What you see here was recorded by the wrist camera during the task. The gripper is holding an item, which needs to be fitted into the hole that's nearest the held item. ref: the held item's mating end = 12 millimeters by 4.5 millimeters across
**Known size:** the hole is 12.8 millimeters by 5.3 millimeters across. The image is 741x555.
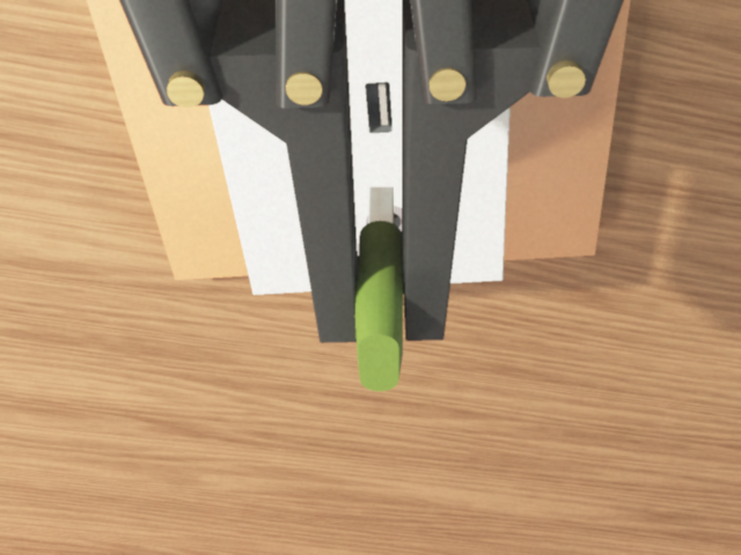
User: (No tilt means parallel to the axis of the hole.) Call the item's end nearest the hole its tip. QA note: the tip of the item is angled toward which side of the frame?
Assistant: Right
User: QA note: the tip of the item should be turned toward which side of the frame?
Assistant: Left
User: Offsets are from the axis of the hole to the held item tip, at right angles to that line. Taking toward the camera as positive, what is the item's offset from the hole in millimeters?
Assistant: -2.2 mm
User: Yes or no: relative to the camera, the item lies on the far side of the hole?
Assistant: Yes
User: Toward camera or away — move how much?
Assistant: 2.2 mm toward the camera.
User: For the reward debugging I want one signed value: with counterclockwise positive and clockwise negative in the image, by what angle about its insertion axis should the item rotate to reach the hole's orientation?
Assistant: 3°
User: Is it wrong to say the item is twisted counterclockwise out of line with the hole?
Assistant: Yes
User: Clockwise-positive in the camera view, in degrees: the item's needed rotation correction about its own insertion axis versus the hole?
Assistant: -3°
